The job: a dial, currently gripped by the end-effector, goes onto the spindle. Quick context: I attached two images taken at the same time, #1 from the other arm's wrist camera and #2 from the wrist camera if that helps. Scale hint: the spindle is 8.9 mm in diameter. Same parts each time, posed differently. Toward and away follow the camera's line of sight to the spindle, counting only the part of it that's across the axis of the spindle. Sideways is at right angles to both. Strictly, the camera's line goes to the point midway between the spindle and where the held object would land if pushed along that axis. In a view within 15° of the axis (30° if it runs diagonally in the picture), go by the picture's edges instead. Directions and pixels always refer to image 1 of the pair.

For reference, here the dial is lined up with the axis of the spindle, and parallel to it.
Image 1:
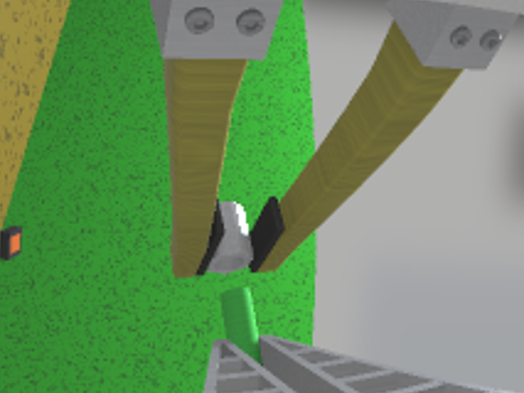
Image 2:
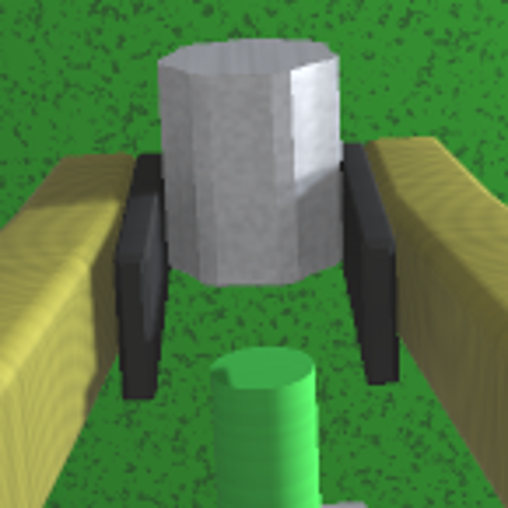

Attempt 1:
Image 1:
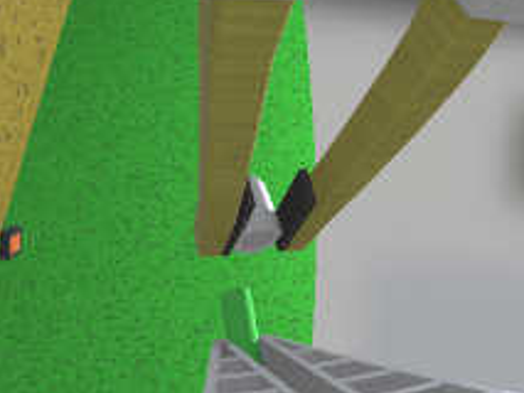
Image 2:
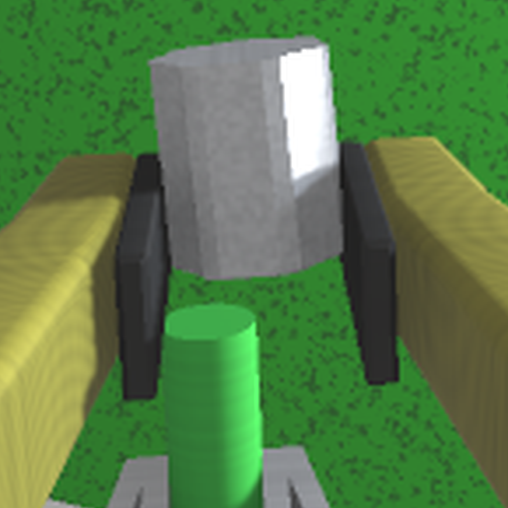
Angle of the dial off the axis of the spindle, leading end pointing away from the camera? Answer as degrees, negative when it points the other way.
-3

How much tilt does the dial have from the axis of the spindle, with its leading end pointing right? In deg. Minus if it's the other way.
5

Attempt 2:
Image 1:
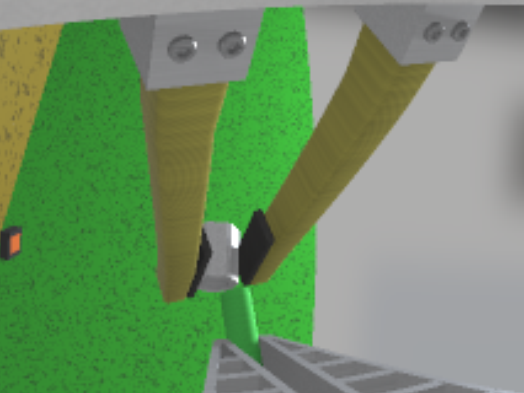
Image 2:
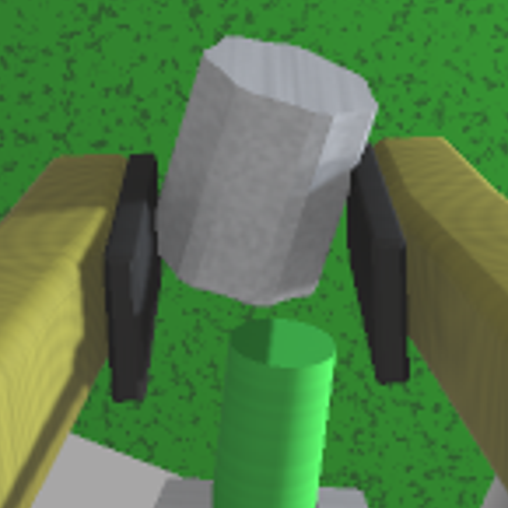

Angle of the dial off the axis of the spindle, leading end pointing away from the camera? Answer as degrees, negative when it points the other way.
1

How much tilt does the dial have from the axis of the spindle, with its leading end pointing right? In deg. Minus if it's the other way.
-11

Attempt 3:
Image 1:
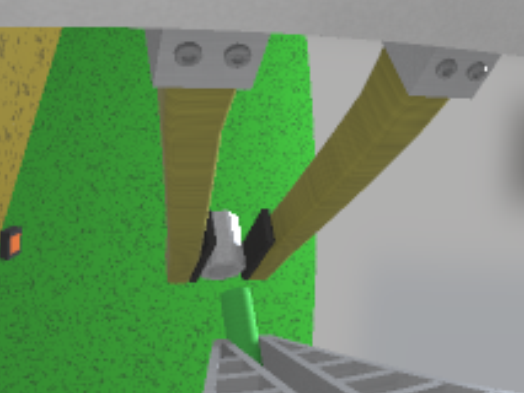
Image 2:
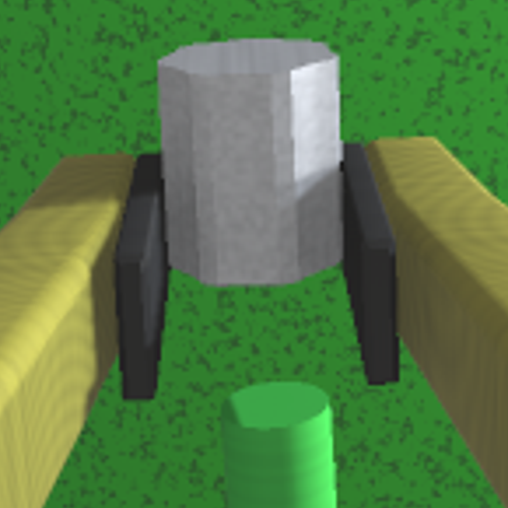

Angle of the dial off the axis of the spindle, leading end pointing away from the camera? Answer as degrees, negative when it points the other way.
0

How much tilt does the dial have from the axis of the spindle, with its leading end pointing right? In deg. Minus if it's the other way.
-2

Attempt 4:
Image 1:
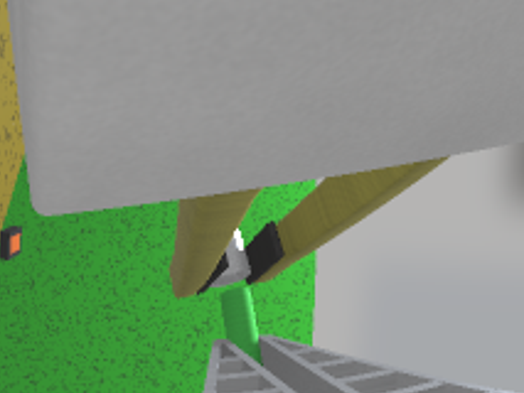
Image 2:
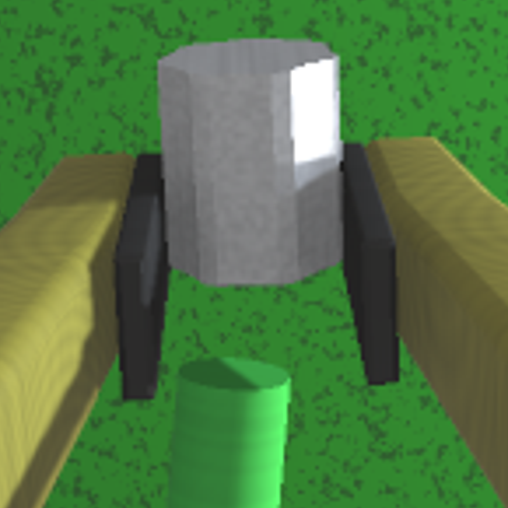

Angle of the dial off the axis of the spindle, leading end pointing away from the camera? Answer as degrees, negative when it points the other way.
10

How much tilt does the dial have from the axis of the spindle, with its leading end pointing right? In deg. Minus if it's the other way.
4

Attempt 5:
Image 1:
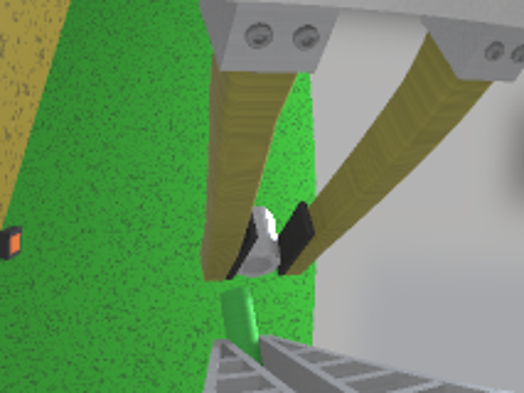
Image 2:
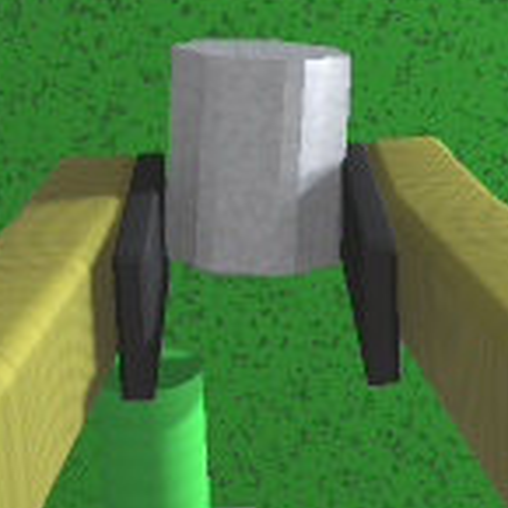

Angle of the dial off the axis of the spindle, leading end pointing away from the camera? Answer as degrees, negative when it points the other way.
-7

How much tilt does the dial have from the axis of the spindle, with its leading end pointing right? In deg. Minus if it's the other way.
-3
